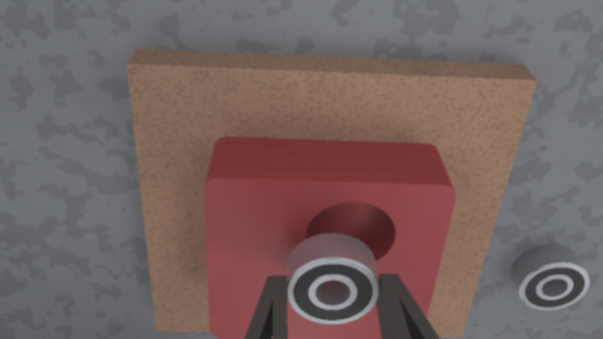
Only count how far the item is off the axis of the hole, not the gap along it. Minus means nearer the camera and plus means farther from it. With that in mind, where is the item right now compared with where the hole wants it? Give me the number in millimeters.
+4.7 mm
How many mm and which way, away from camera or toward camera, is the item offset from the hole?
4.7 mm away from the camera.
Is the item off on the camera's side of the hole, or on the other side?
the other side
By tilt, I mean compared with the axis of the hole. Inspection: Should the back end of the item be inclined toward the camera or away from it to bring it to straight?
The back end should be inclined 2° away from the camera.
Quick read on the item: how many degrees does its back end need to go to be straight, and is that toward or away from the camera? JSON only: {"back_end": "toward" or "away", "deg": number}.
{"back_end": "away", "deg": 2}
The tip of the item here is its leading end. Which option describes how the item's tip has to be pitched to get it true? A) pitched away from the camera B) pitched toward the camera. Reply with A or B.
B
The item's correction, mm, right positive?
5.3 mm
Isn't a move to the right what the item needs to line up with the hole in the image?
Yes
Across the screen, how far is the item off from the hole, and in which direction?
5.3 mm to the left
